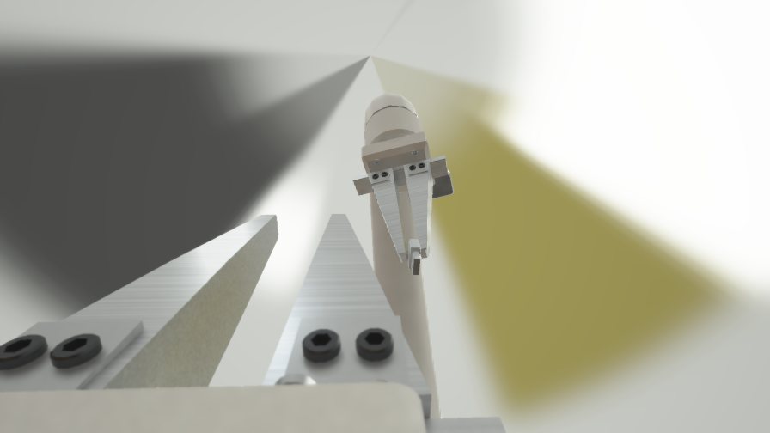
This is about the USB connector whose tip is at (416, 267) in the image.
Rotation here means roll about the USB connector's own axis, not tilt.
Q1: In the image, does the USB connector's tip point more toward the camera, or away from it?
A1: Toward

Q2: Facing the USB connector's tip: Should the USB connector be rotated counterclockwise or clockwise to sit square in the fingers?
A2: Counterclockwise

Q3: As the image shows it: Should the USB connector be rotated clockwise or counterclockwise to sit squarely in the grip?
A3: Counterclockwise
